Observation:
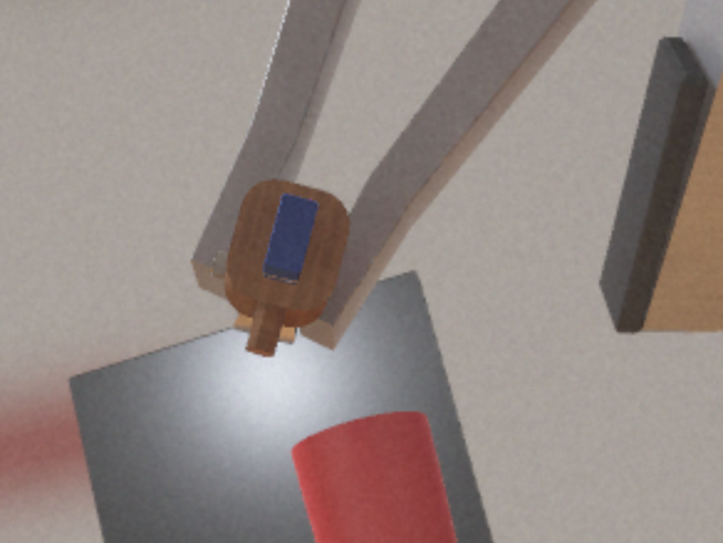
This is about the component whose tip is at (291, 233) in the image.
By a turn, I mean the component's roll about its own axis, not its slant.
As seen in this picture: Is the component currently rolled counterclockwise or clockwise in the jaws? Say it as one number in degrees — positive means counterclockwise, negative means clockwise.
13
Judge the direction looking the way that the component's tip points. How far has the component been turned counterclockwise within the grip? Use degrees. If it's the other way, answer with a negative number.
-13
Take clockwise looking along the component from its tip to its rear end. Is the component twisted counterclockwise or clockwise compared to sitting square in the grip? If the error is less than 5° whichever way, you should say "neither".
counterclockwise
